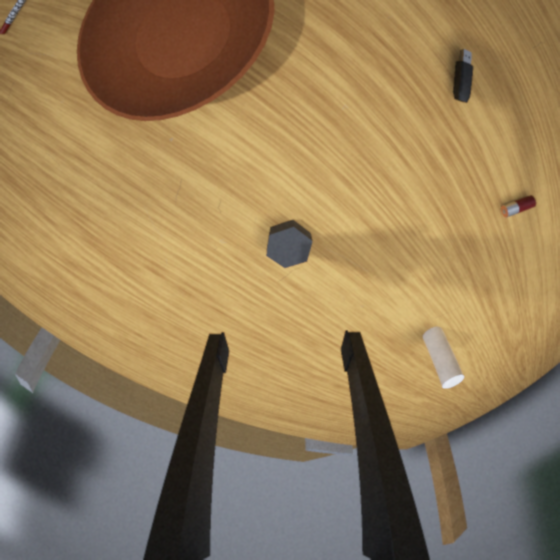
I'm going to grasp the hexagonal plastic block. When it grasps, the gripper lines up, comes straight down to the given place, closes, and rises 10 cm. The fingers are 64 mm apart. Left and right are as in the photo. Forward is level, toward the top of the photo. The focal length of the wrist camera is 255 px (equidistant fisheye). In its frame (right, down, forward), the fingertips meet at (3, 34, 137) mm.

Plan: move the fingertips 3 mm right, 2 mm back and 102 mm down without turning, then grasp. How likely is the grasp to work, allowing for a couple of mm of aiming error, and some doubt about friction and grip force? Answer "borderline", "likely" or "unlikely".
likely
